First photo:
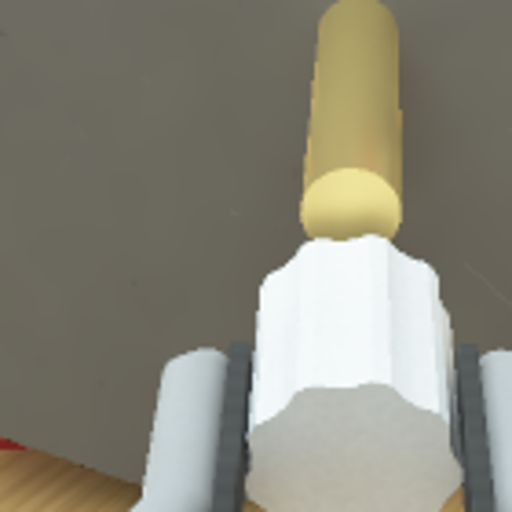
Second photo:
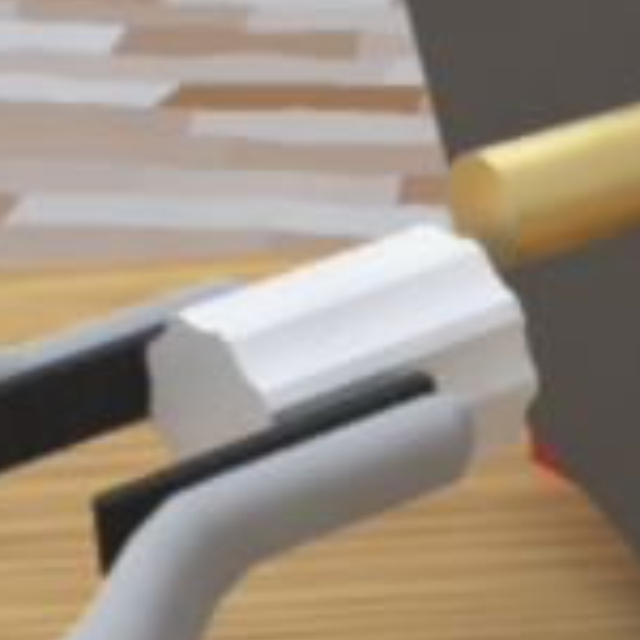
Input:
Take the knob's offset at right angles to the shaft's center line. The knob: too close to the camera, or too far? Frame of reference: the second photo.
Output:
Too far

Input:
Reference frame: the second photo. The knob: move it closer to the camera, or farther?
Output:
Closer

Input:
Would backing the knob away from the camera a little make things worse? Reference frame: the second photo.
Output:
Yes

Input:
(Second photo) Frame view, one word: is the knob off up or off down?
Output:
down

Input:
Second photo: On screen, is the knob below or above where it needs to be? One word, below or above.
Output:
below

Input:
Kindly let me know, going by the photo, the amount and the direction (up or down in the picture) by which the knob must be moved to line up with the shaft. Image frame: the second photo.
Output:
Up, 7.9 mm

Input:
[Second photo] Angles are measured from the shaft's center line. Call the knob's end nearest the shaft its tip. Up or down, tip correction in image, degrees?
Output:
Down 2°

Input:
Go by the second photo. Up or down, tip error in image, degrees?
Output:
Up 2°
